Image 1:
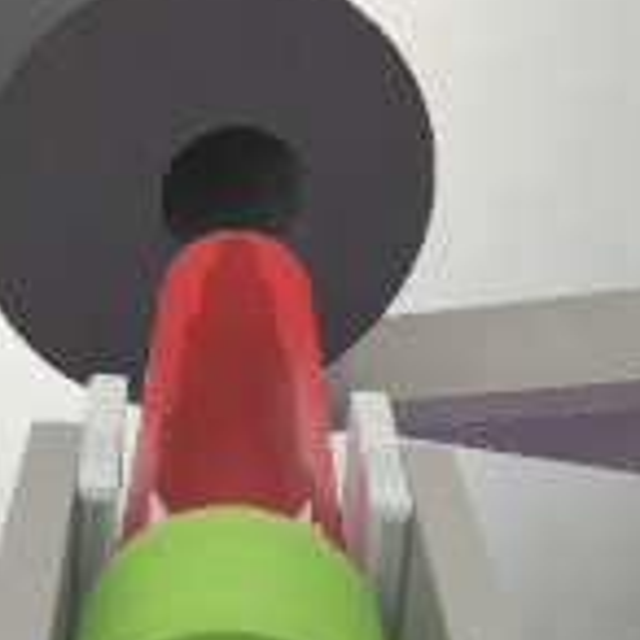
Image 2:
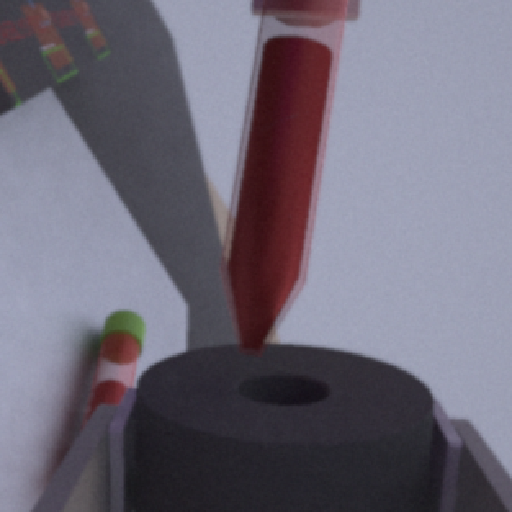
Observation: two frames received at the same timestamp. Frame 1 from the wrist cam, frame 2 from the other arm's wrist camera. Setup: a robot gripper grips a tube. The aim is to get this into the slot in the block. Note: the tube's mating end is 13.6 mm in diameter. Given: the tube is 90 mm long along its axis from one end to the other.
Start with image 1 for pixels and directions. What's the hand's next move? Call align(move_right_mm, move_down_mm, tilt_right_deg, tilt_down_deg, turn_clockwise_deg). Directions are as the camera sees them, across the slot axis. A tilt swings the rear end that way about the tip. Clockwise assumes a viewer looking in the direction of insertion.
align(0.9, -5.2, 14, 7, 0)
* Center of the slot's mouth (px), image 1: (234, 197)
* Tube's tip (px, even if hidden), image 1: (236, 267)
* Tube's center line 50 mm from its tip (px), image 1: (233, 466)
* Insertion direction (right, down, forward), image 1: [-0.20, -0.25, 0.95]
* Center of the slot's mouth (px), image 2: (282, 387)
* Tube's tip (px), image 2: (250, 354)
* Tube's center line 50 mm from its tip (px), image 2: (298, 48)
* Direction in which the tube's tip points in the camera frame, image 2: [-0.15, 0.98, -0.10]
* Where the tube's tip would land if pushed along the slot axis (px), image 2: (248, 384)
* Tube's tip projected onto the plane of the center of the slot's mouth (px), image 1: (224, 248)
